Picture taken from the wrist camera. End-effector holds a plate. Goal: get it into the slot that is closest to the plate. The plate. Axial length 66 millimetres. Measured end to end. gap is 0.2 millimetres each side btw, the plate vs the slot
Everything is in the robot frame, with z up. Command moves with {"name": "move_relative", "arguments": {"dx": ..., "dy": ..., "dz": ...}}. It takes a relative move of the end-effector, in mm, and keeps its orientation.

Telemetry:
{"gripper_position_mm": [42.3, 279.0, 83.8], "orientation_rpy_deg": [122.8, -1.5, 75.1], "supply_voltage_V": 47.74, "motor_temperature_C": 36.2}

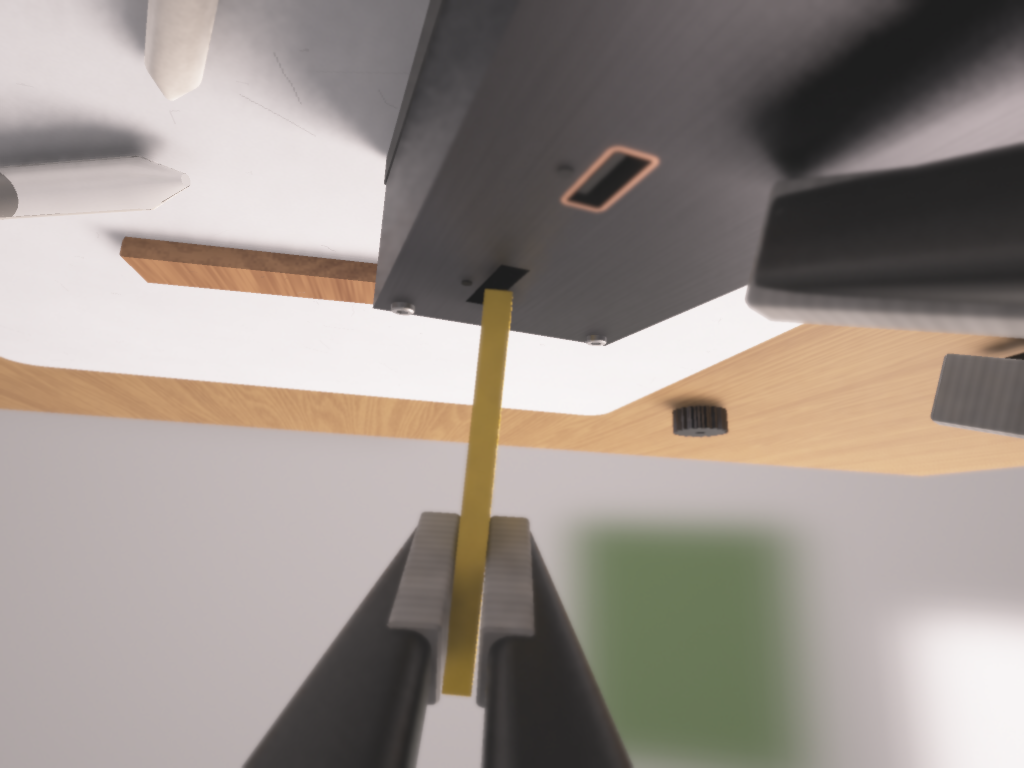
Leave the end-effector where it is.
{"name": "move_relative", "arguments": {"dx": 0.0, "dy": 0.0, "dz": 0.0}}
